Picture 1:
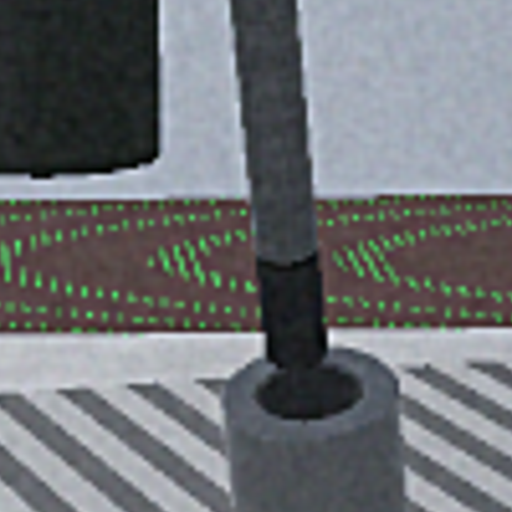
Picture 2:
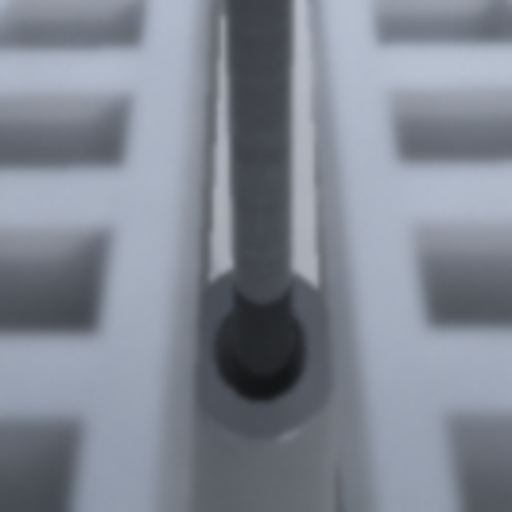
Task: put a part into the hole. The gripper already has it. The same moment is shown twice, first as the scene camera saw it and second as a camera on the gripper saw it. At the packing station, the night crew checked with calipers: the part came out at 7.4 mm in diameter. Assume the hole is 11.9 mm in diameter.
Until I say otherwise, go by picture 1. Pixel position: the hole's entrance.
(309, 390)
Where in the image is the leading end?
(297, 359)
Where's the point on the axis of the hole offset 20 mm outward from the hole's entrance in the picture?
(295, 239)
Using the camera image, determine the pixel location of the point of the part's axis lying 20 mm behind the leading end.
(282, 206)
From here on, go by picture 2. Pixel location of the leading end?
(263, 346)
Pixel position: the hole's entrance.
(260, 344)
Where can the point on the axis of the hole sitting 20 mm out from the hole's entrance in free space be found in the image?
(258, 245)
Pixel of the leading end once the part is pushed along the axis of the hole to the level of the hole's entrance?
(263, 362)
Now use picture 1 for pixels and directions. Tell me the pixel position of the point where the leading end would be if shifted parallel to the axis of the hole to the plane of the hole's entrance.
(299, 383)
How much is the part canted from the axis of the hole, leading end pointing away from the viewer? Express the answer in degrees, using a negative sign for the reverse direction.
0
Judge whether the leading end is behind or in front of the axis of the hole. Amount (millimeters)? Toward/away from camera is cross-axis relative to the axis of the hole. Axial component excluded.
1.8 mm behind
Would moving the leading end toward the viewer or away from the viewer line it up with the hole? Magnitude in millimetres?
1.8 mm toward
